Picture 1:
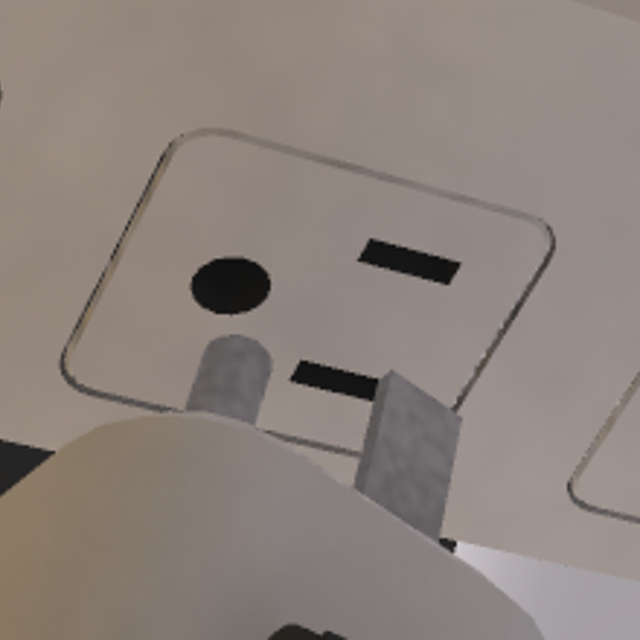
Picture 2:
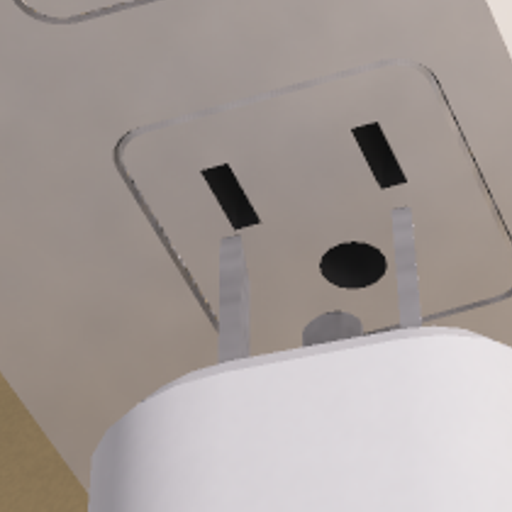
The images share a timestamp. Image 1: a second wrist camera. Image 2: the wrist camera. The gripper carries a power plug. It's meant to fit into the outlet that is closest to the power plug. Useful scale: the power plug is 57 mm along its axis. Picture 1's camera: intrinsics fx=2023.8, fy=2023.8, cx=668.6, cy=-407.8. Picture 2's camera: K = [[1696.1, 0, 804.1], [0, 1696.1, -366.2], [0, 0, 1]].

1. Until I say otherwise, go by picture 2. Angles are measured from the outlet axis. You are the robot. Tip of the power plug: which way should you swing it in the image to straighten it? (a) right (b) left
a
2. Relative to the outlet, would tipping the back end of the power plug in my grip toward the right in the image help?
No
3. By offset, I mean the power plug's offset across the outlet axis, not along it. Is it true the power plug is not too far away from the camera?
Yes
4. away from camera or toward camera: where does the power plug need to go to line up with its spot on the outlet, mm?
away from camera, 0.8 mm
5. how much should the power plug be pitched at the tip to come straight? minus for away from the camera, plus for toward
-6°
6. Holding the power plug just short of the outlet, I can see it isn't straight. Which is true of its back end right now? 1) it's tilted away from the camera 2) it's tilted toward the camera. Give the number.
1
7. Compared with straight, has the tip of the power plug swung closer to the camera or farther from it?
closer
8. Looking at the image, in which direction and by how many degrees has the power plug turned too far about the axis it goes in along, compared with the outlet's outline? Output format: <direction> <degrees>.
clockwise 16
